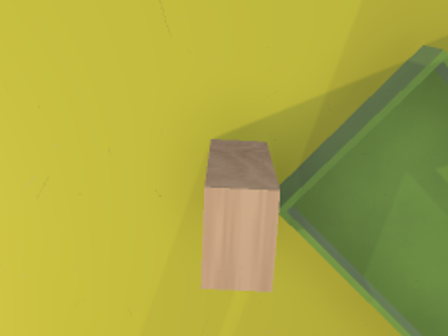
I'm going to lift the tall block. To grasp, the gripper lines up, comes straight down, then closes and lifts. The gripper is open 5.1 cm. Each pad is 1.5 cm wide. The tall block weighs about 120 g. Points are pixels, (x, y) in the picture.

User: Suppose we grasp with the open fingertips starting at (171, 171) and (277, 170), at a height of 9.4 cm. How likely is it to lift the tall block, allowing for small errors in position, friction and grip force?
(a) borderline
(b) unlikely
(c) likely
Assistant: a
